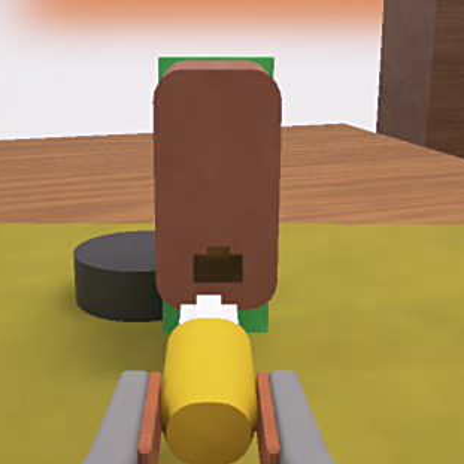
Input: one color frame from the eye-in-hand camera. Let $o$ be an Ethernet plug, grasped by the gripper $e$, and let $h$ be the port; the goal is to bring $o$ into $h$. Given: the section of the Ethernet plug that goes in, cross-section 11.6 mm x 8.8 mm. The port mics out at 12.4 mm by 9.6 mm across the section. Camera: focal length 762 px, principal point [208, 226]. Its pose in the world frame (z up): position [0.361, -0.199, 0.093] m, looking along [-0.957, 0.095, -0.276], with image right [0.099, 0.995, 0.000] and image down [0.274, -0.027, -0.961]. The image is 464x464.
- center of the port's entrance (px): [218, 268]
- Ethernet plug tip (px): [208, 319]
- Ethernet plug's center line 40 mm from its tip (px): [208, 415]
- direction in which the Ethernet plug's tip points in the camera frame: [0.00, -0.28, 0.96]
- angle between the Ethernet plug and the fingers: 0°
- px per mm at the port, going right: 4.0
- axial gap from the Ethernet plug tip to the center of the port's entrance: 27 mm
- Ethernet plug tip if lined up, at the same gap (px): [219, 310]
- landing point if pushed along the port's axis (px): [208, 275]
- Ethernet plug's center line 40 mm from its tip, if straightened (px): [208, 415]

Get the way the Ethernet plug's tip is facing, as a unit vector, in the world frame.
[-1.00, 0.10, 0.00]

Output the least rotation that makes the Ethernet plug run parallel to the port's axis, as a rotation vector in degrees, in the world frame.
[0, 0, 0]

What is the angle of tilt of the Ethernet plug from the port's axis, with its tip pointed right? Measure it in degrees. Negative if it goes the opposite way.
0

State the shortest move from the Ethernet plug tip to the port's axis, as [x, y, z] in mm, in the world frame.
[0.2, 2.3, 1.9]

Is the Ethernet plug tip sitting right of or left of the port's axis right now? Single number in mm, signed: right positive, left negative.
-2

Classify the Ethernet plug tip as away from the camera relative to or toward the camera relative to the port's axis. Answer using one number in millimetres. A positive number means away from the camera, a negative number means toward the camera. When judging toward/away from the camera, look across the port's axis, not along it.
2

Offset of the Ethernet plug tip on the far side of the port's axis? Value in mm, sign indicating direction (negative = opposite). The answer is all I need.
2
